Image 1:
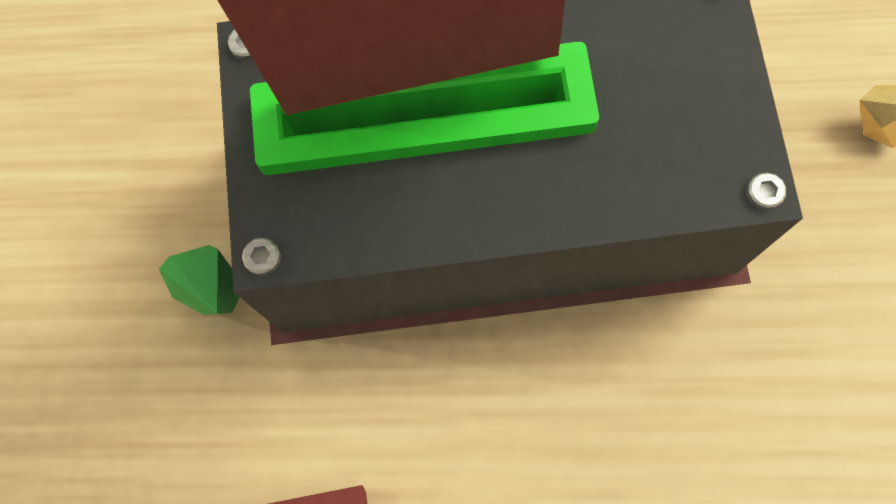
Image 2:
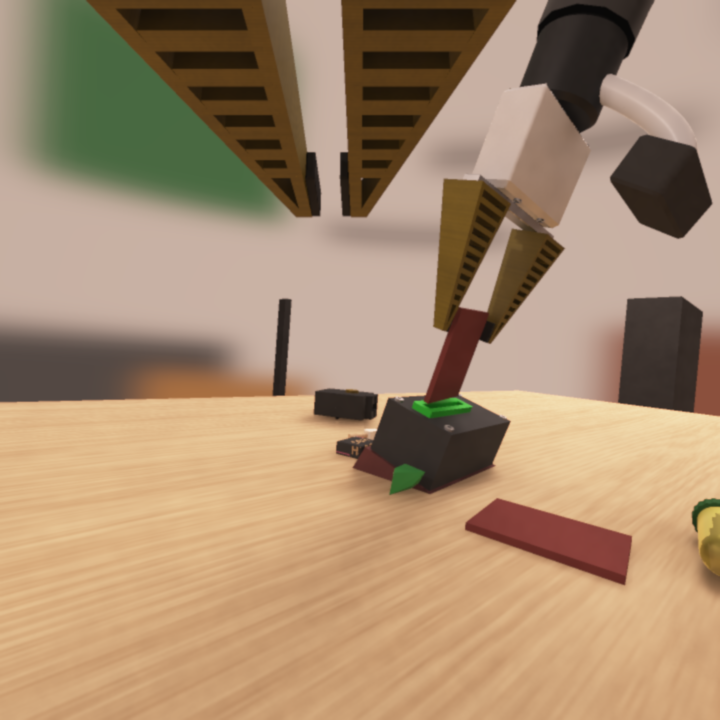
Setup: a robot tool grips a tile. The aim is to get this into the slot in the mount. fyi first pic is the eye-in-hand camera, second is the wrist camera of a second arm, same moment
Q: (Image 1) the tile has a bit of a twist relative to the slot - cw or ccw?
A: ccw
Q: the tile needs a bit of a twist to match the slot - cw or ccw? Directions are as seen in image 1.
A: cw
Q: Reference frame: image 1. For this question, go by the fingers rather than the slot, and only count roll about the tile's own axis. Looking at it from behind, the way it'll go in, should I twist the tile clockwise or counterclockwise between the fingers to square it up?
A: clockwise
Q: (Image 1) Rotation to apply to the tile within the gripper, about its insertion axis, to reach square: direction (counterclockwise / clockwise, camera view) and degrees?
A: clockwise, 11°
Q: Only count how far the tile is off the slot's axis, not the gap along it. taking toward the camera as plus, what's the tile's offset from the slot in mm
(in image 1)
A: -4 mm
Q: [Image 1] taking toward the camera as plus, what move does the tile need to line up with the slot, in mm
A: +4 mm
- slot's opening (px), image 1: (422,103)
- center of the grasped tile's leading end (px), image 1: (420,76)
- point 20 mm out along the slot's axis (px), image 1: (415,48)
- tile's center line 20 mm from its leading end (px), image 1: (407,18)
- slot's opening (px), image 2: (445,404)
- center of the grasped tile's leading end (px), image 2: (441,398)
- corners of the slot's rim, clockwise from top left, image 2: (423,404), (458,400), (464,404), (430,408)
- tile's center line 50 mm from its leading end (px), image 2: (465,334)
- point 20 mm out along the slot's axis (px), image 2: (454,379)
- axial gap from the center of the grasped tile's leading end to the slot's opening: 2 mm
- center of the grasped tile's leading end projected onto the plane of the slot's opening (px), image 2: (440,401)
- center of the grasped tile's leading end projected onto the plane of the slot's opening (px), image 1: (420,82)
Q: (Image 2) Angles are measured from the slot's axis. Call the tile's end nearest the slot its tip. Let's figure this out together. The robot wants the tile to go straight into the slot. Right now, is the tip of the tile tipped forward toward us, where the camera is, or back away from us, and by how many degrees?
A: Back away from us, 2 degrees.
